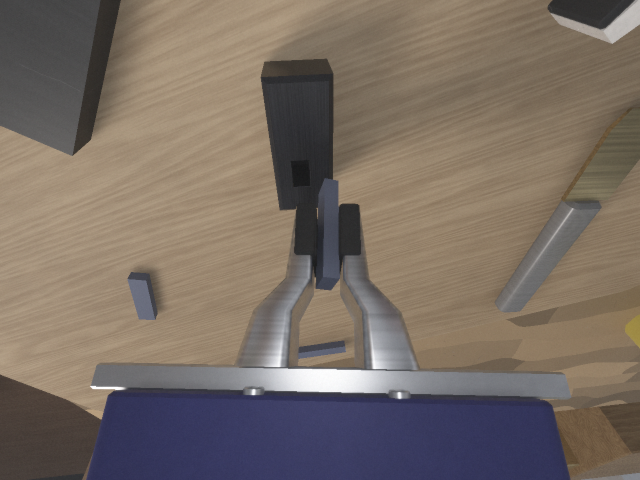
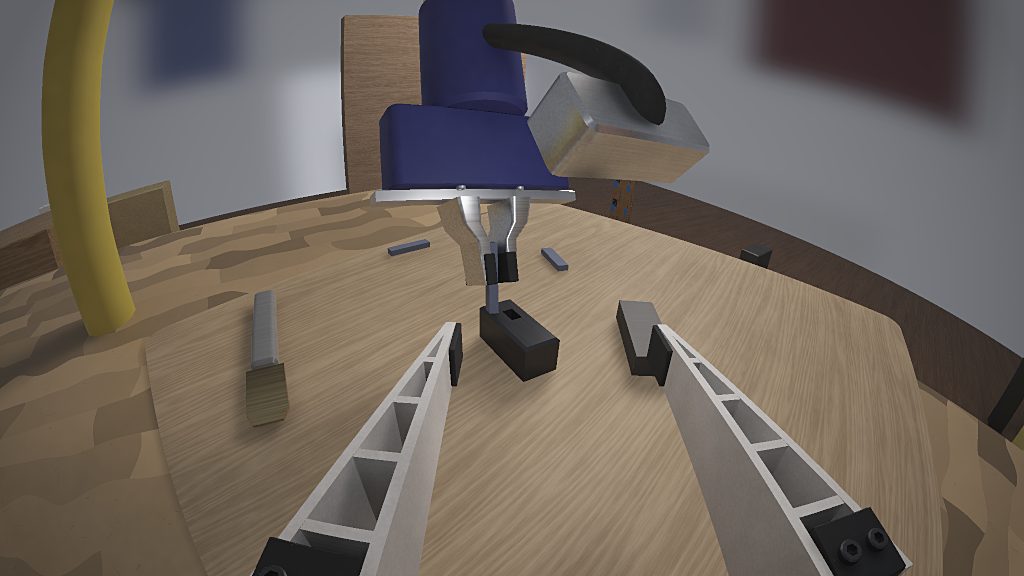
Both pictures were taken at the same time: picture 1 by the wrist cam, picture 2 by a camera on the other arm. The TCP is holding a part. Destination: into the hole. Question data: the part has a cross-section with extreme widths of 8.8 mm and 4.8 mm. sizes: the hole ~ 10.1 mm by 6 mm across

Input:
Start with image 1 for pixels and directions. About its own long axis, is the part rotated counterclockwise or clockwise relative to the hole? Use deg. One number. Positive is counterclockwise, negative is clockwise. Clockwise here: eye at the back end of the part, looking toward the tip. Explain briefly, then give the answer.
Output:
Across its tip, its midline runs from (321, 186) to (334, 189)
Matched to the hole, that would run from (321, 187) to (334, 187)
So it's rolled about 15° clockwise
So: -15
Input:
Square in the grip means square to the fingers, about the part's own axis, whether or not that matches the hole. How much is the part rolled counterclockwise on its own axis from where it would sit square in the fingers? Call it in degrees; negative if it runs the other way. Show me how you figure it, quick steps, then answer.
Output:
Across its tip, its midline runs from (321, 186) to (334, 189)
Square in the fingers, that would run from (321, 187) to (334, 187)
So it's rolled about 15° clockwise
So: -15
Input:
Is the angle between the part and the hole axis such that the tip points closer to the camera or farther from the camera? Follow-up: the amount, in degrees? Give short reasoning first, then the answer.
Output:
If it were straight, the part would be seen about 33° from end-on
It's seen about 48° from end-on
Its back end leans 48 - 33 = 15° farther from the camera, so its tip points closer to the camera
So: closer, 15°
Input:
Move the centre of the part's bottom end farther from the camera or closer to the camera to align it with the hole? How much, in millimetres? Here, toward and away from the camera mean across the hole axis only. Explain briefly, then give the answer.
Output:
Image 1: tip at (328, 187), hole at (301, 174)
Image 2: tip at (492, 311), hole at (511, 314)
Let g be the gap along the axis, d the offset away from image 1's camera, and s the offset to the right in image 1
s ≈ 8.7 mm
In image 1 it looks 5.2 mm out along the axis: 0.5 g + 0.86 d - 0.07 s = 5.2
In image 2 it looks 0.9 mm out along the axis: 0.85 g + 0.41 d - 0.32 s = 0.9
Solving: g = 1.5 mm, d = 5.9 mm
So: closer, 5.9 mm
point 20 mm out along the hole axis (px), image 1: (303, 208)
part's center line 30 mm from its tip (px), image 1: (327, 263)
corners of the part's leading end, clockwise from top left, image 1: (324, 178), (338, 180), (331, 196), (318, 194)
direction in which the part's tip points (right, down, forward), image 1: [0.02, -0.85, 0.53]
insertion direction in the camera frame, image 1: [-0.08, -0.67, 0.74]
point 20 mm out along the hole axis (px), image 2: (513, 280)
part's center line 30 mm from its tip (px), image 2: (491, 255)
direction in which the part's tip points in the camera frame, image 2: [0.01, 0.98, 0.19]
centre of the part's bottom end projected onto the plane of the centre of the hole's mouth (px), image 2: (492, 313)
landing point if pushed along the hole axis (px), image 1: (327, 185)
